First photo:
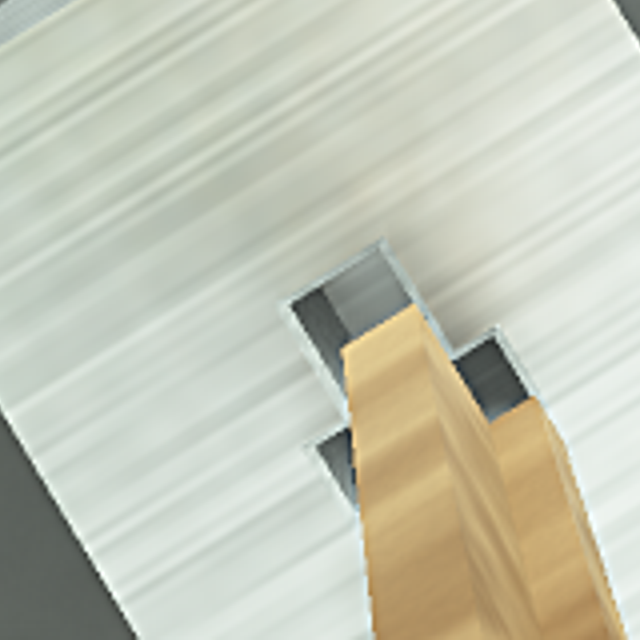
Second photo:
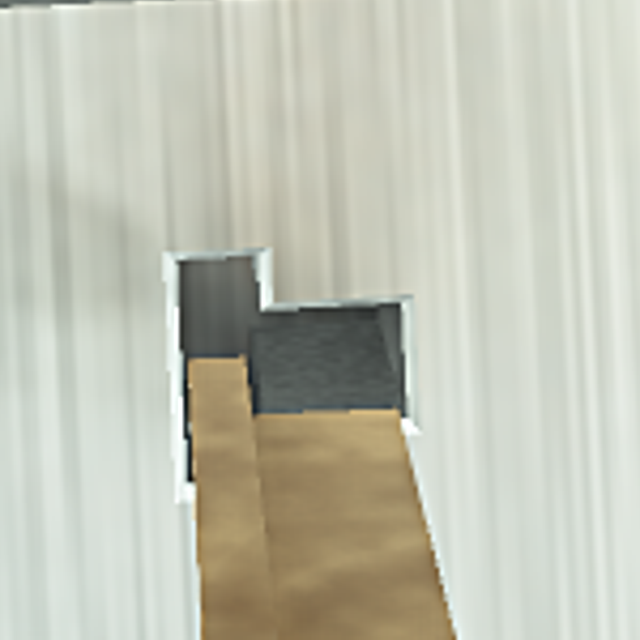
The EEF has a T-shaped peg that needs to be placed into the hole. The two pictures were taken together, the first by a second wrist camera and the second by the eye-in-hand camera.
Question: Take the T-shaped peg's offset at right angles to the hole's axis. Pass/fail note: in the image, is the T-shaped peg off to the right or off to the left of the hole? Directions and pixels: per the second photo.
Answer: Off to the left
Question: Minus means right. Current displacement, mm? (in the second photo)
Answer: 1.0 mm
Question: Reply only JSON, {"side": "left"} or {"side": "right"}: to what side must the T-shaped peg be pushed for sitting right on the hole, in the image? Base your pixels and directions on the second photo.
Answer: {"side": "right"}
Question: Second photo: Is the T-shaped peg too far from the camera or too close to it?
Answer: Too far from the camera, by 2.0 mm.
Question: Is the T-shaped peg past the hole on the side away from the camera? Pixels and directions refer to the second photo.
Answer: Yes
